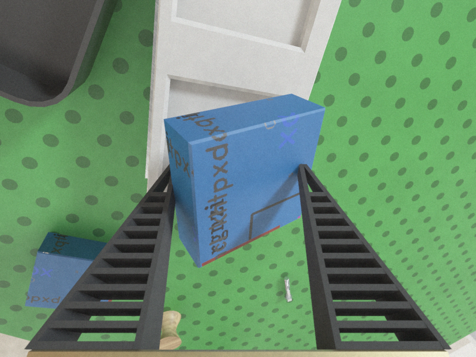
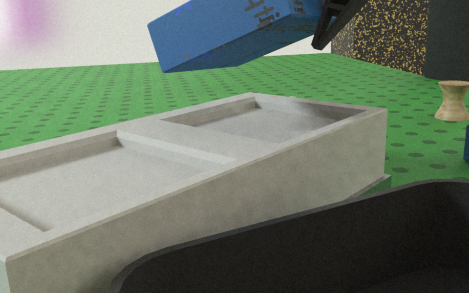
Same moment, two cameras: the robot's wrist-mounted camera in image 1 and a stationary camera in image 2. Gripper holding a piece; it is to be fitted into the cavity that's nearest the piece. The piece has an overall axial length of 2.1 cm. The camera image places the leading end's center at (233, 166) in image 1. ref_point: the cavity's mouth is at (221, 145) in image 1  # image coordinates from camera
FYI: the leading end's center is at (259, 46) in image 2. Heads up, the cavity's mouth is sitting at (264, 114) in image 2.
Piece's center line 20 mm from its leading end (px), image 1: (260, 190)
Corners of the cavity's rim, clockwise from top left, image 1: (170, 79), (286, 100), (258, 194), (160, 188)
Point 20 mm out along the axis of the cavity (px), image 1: (228, 162)
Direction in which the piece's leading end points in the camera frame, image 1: [-0.55, -0.50, 0.67]
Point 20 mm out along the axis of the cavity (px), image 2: (263, 67)
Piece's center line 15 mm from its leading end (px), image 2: (247, 11)
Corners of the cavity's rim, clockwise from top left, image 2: (165, 119), (255, 97), (361, 110), (277, 141)
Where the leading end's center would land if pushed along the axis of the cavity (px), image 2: (260, 116)
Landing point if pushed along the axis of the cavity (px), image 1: (222, 141)
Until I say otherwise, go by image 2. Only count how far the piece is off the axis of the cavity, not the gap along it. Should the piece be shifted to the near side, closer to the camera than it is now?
No
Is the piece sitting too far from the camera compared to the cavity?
No
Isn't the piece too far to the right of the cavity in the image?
No
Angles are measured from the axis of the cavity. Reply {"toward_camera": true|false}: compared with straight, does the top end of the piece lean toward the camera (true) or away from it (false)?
{"toward_camera": false}
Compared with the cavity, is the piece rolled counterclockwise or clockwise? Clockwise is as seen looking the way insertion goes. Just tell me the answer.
Counterclockwise
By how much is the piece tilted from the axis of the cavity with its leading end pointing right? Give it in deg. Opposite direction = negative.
17
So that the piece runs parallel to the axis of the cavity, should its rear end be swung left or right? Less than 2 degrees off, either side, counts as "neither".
Right
